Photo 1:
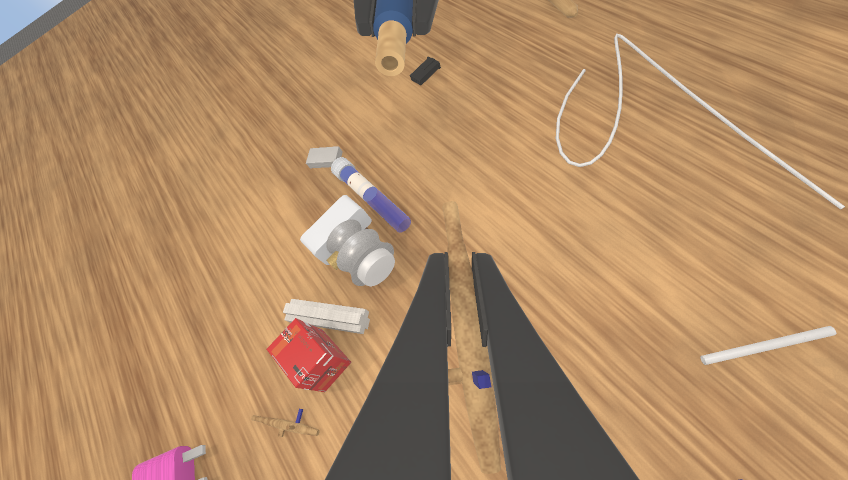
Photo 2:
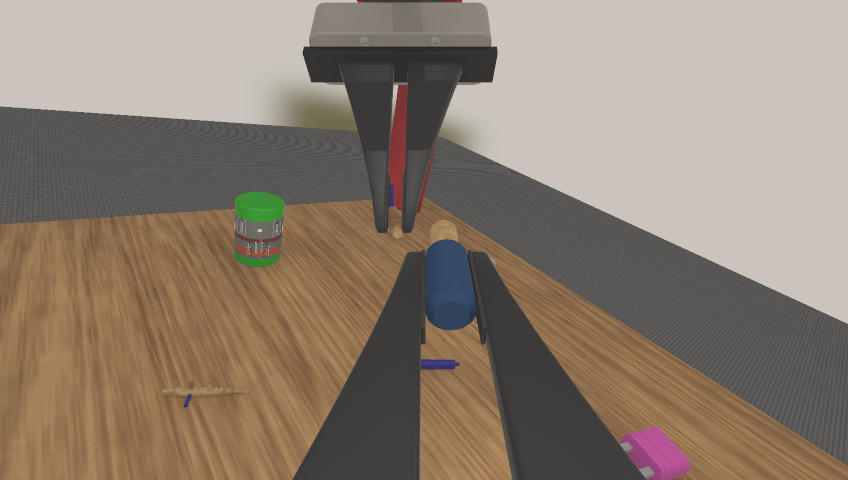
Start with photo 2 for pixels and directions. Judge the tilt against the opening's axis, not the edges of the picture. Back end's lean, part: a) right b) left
b
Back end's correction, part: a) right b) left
a
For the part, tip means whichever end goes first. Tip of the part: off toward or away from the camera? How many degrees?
Toward, 15°
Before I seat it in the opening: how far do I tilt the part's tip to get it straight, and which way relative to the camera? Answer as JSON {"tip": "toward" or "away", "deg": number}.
{"tip": "away", "deg": 15}
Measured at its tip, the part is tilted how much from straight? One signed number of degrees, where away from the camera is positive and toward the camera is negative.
-15°
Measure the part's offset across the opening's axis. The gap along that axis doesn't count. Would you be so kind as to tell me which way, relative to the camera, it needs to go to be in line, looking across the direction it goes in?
Toward the camera
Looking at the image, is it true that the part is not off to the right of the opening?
Yes
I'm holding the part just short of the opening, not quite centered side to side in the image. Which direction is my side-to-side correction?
Rightward.
